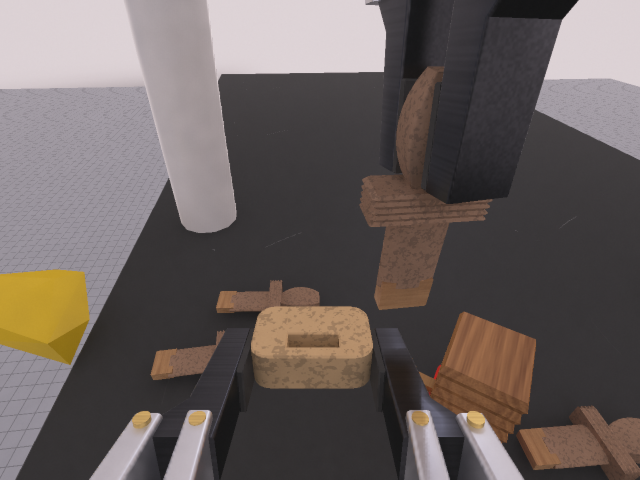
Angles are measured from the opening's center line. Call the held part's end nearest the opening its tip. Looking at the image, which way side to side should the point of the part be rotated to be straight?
Right
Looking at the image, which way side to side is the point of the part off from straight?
Left
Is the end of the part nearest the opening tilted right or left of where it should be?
left
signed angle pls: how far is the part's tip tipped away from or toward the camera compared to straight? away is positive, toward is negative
+9°
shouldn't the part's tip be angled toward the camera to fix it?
yes
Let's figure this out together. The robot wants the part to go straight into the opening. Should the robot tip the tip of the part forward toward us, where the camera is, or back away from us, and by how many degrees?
Forward toward us, 9 degrees.
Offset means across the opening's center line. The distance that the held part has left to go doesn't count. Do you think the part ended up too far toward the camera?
No
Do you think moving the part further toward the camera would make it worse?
No
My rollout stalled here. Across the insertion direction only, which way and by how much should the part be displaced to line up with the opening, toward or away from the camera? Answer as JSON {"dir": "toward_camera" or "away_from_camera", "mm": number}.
{"dir": "toward_camera", "mm": 14}
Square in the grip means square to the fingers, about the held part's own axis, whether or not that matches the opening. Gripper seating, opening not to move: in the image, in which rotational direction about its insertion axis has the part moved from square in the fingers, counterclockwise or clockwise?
Clockwise
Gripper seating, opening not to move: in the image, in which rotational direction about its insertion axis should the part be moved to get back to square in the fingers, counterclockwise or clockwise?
Counterclockwise
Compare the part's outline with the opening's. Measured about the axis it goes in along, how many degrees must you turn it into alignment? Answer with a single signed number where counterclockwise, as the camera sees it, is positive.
-8 degrees
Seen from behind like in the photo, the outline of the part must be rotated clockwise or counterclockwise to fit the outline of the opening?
clockwise
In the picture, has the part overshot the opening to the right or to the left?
It has overshot to the right.
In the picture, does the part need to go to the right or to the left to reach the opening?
It needs to go to the left.
